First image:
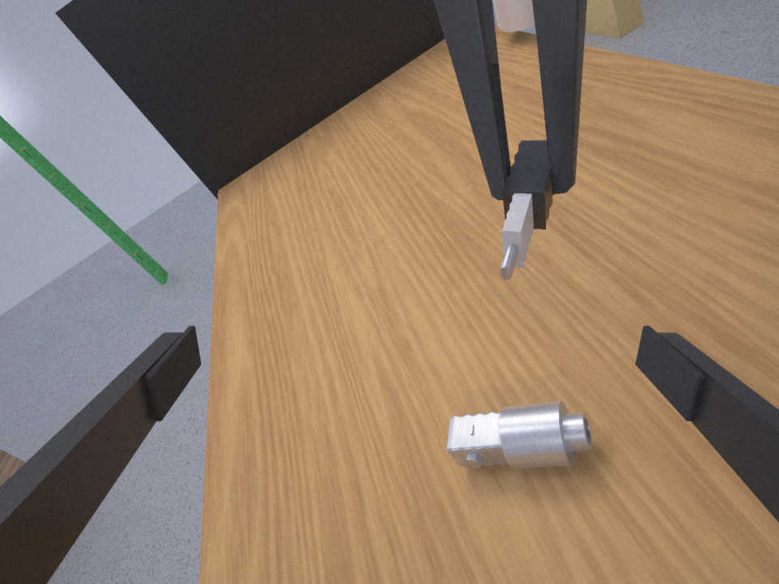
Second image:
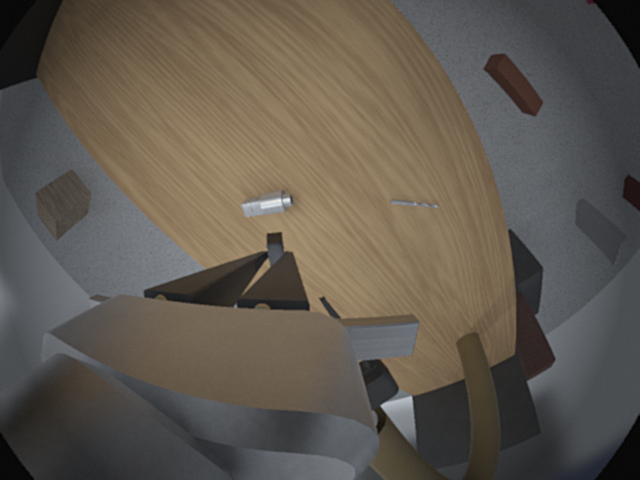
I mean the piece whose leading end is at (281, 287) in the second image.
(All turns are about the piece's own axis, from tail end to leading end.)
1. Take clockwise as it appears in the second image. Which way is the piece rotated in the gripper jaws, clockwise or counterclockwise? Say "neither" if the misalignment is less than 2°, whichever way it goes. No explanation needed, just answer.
counterclockwise

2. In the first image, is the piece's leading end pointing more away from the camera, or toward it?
toward
